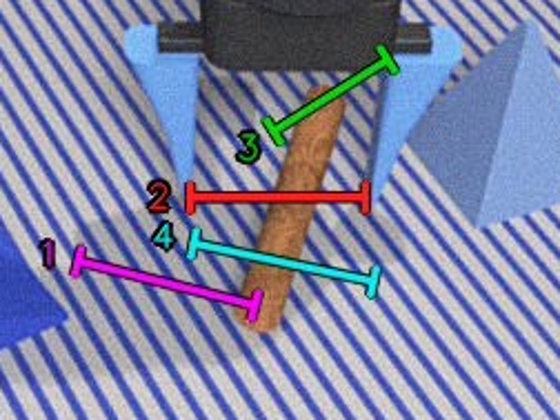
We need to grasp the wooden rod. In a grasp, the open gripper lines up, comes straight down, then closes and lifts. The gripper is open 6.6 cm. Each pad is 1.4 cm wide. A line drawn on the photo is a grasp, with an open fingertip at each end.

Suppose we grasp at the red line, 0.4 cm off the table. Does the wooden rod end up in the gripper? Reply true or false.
true
